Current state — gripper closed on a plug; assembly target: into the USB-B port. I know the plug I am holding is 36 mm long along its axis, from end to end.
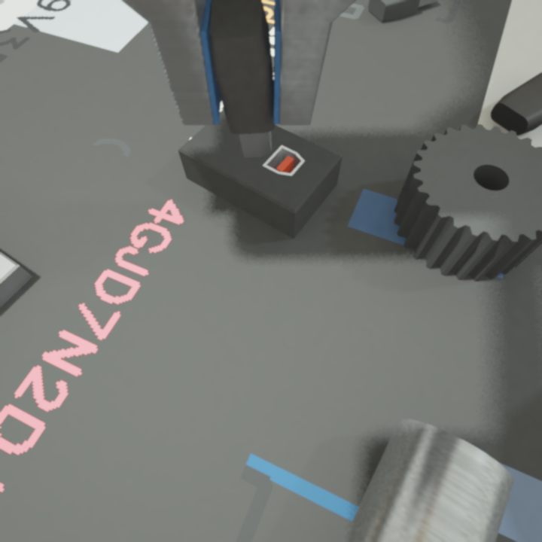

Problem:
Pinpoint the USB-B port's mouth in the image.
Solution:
(285,161)
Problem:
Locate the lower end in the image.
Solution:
(257,145)
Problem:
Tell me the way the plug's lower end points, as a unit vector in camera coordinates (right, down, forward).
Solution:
[0.08, 0.36, 0.93]
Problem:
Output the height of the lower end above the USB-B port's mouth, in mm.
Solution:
12.4 mm
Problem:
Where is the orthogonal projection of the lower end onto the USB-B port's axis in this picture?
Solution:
(285,129)
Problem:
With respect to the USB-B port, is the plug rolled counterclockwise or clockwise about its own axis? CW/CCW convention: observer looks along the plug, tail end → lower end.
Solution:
Counterclockwise
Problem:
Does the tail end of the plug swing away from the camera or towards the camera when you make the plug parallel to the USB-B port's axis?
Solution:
Away
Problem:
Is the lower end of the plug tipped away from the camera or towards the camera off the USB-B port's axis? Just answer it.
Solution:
Away
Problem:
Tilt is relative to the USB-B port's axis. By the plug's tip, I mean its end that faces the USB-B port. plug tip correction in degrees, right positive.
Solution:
-3
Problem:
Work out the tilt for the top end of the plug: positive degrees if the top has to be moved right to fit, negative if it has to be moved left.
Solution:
+3°
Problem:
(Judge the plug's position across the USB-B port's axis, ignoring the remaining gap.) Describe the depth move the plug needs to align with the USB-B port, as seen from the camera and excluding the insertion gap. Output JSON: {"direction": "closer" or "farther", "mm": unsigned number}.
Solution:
{"direction": "farther", "mm": 5.8}
